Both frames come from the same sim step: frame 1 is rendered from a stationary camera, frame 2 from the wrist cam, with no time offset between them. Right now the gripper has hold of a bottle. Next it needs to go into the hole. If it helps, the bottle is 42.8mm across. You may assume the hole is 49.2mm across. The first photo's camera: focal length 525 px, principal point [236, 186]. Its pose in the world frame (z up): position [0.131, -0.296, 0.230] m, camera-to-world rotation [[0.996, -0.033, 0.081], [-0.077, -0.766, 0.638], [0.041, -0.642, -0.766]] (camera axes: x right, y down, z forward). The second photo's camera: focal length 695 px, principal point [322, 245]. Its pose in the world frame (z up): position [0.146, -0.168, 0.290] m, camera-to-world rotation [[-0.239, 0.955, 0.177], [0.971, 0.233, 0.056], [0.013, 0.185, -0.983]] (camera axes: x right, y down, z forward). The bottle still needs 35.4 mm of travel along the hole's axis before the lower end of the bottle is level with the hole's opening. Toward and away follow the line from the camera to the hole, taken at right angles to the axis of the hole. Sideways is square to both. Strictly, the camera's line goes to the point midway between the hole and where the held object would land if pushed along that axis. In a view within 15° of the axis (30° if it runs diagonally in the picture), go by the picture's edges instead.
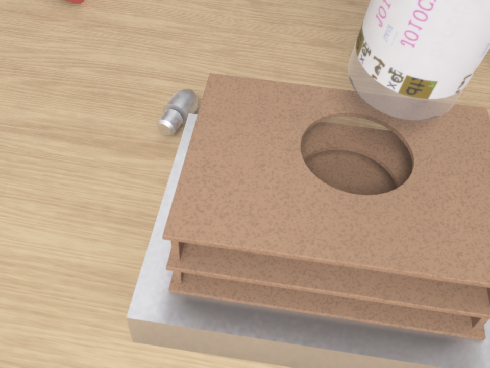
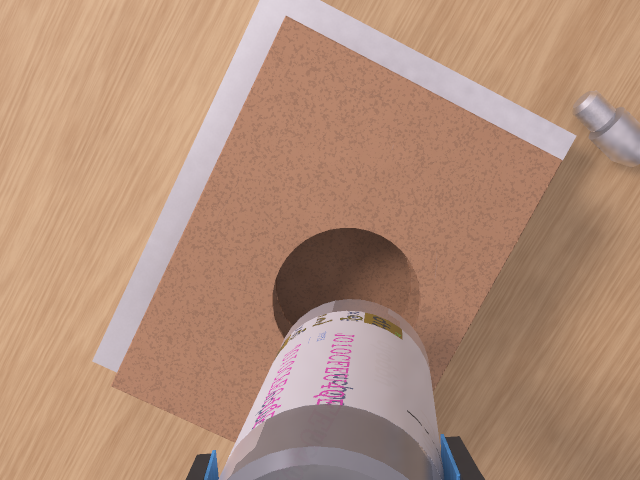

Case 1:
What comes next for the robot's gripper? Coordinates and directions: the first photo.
Tilt the bottle's rear end 4.8° left and 4.5° to the far side, pivoting on its leading end. Shift the bottle 8.0 mm left and 7.0 mm to the near side. Then slide it straight in.
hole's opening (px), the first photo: [356, 151]
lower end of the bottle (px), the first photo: [400, 81]
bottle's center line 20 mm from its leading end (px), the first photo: [420, 41]
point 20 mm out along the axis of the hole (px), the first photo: [367, 116]
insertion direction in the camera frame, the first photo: [-0.04, 0.64, 0.77]
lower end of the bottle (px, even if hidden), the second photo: [353, 369]
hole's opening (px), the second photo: [346, 301]
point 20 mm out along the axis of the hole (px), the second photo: [349, 318]
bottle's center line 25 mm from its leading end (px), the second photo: [347, 407]
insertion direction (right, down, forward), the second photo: [-0.01, -0.19, 0.98]
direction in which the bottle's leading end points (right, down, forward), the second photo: [0.10, -0.20, 0.97]
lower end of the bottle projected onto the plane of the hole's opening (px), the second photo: [347, 331]
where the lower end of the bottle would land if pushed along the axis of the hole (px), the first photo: [378, 146]
